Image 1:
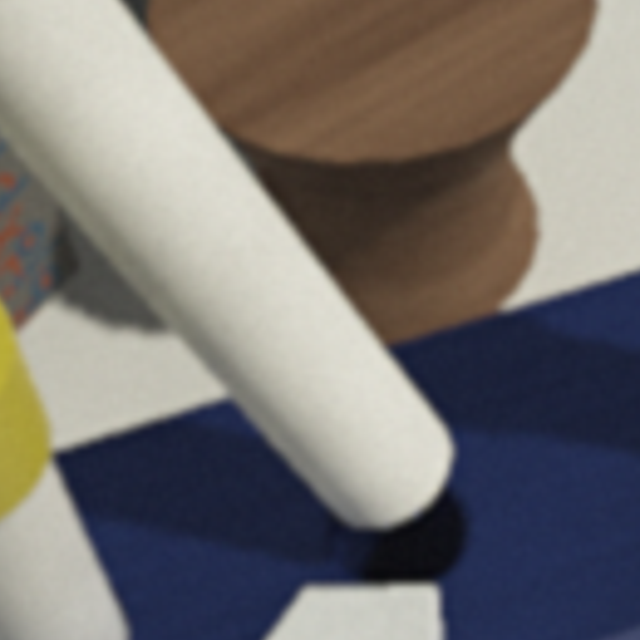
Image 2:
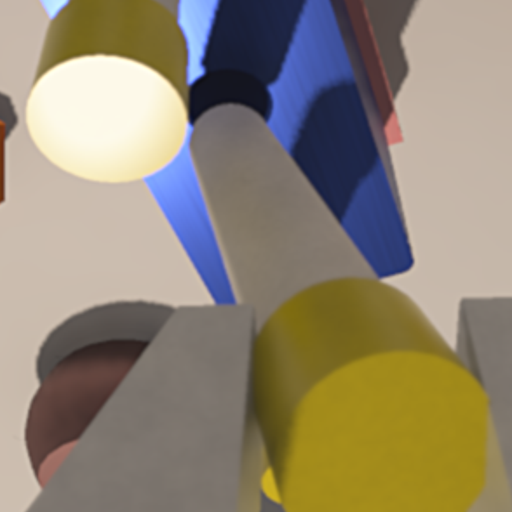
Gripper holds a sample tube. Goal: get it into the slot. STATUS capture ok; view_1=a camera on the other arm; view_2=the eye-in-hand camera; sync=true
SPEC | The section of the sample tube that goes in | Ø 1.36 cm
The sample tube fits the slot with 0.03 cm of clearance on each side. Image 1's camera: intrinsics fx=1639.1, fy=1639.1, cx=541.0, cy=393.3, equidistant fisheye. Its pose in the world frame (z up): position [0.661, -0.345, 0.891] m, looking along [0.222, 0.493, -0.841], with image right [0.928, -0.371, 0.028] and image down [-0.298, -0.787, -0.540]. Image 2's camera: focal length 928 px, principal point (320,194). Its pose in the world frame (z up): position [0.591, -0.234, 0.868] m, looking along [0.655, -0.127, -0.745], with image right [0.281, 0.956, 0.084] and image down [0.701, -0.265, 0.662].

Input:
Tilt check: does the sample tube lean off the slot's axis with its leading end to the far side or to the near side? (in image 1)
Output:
Near side
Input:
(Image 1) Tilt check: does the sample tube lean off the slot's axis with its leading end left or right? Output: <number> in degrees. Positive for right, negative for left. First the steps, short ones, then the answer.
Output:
Leading end at (393,474)
50 mm back along its center line: (113,135)
If it were straight, that would be at (362,141)
The difference has a component of 255.3 px left
At about 12.81 px/mm, that's 255.3 / 12.81 = 19.9 mm
Its rear end leans asin(19.9 / 50) = 23° that way, so its leading end points right
Answer: 23
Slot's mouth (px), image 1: (398,526)
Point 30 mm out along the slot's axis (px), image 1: (382,368)
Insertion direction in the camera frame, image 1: [-0.03, 0.54, 0.84]
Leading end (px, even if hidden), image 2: (229,144)
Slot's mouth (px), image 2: (227,105)
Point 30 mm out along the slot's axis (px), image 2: (229,225)
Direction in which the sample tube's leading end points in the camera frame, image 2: [-0.21, -0.29, 0.93]
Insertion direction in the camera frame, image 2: [-0.08, -0.66, 0.74]
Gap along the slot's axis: 10.6 mm
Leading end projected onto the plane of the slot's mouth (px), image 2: (228,106)
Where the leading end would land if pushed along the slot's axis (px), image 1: (398,524)
